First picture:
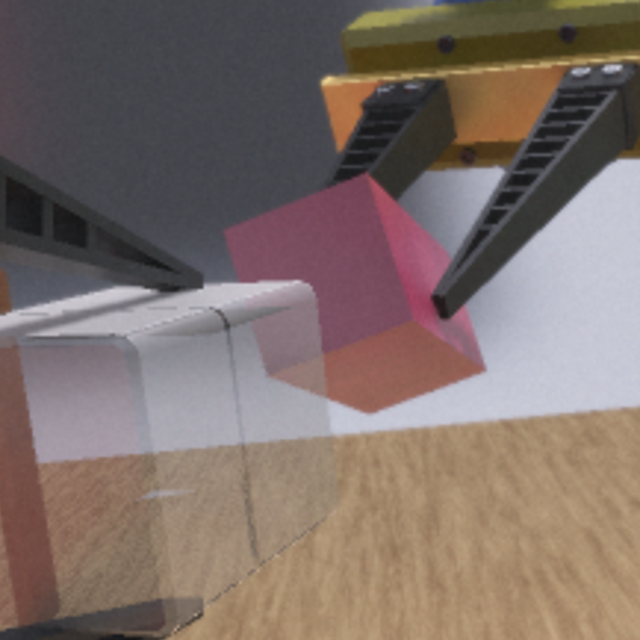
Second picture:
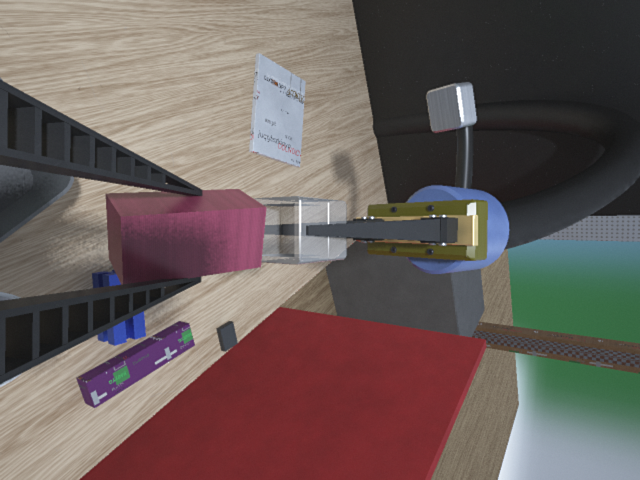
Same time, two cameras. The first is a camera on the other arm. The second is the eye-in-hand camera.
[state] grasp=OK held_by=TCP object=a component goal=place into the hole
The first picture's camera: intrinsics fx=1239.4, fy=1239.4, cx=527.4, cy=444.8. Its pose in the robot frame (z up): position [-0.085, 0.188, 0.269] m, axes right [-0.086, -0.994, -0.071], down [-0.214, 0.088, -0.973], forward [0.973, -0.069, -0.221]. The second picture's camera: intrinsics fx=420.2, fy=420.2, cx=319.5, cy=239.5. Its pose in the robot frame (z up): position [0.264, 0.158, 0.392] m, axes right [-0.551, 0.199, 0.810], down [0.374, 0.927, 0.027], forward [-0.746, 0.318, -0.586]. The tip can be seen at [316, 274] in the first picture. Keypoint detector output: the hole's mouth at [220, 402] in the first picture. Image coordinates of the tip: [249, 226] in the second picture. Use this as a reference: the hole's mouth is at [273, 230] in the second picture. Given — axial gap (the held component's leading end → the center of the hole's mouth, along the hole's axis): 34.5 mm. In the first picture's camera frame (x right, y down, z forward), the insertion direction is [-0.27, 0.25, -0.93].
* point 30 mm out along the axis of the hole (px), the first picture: [306, 364]
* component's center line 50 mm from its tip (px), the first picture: [399, 328]
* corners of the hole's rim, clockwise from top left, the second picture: [254, 204], [294, 203], [294, 257], [254, 255]
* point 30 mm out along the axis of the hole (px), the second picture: [233, 230]
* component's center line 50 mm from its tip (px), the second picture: [132, 237]
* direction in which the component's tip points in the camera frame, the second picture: [0.82, -0.10, 0.57]
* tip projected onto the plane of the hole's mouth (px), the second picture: [295, 227]
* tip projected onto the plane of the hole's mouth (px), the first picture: [218, 302]
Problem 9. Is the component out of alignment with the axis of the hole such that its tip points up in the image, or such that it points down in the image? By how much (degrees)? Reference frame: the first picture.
up, 18°
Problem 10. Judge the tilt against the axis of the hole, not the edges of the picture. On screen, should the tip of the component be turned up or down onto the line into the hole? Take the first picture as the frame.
down
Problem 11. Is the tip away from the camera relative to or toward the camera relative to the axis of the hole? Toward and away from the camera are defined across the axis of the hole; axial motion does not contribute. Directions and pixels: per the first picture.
toward
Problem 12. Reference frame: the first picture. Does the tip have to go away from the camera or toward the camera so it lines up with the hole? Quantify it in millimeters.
away, 6.0 mm
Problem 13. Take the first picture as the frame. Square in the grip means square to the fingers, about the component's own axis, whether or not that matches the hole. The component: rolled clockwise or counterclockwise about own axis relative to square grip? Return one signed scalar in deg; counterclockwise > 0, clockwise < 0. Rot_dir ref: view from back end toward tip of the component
-21
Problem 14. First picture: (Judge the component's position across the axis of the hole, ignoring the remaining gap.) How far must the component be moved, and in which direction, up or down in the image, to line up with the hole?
14.1 mm down
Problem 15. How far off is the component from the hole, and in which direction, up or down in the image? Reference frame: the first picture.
14.1 mm up
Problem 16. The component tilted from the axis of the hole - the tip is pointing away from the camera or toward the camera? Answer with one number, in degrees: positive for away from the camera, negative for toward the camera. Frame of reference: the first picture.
-11
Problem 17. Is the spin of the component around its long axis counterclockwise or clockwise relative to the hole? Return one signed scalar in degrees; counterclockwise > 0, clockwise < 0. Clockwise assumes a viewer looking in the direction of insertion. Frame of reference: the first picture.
-19
